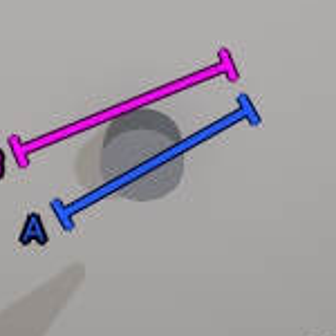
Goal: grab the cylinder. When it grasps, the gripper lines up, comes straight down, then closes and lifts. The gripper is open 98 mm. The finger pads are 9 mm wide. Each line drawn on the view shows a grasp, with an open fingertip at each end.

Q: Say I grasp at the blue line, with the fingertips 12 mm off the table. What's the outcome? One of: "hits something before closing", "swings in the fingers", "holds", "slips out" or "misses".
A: holds
